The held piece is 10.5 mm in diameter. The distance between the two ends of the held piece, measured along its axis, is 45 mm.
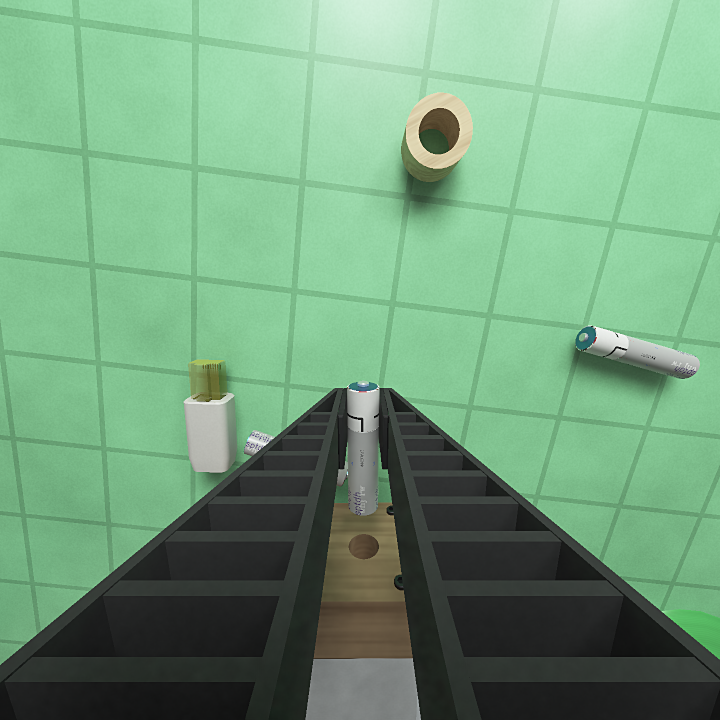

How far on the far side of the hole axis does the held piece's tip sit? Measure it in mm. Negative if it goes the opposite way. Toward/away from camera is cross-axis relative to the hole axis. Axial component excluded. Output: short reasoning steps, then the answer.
Tip at (363, 505), hole at (363, 546)
Gap along the axis ≈ 16.9 mm
Pushed straight in, it lands at (363, 546)
Its miss has a component of 0.0 px nearer to the camera
Scale that way ≈ 2.28 px/mm
Offset = 0.0 / 2.28 = 0.0 mm
Answer: 0.0

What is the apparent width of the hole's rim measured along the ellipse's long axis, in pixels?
30

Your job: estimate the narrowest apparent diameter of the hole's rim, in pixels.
25

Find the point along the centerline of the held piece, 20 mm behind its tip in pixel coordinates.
(363, 453)

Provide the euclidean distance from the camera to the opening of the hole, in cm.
12.9 cm

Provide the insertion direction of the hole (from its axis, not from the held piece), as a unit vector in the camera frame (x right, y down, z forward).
[0.00, 0.98, 0.21]

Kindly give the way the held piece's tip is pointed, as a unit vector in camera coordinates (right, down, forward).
[0.00, 0.98, 0.21]

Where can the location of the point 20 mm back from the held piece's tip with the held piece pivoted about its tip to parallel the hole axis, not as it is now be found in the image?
(363, 453)
